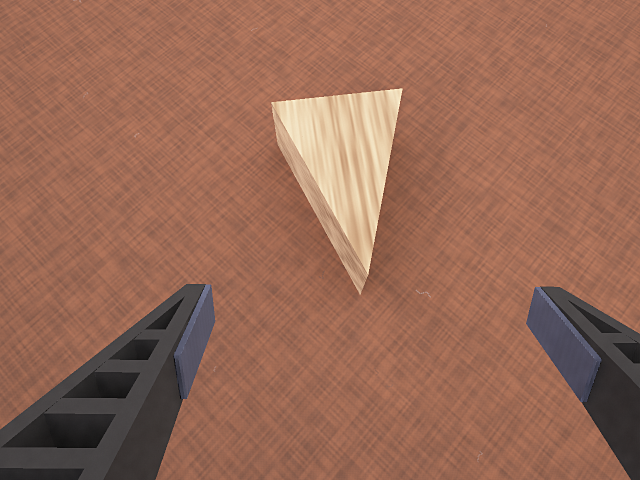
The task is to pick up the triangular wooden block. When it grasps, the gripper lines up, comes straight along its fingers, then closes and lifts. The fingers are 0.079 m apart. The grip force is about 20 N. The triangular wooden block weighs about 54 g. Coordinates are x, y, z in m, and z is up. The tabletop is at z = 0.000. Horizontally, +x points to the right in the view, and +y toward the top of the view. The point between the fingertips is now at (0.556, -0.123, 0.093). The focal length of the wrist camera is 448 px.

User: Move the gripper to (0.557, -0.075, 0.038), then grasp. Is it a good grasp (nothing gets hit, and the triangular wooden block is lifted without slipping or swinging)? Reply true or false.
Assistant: false

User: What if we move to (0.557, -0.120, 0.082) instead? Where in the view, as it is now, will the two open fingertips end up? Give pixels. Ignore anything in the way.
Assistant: (227, 303) and (515, 305)

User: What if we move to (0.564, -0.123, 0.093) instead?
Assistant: (246, 302) and (562, 305)
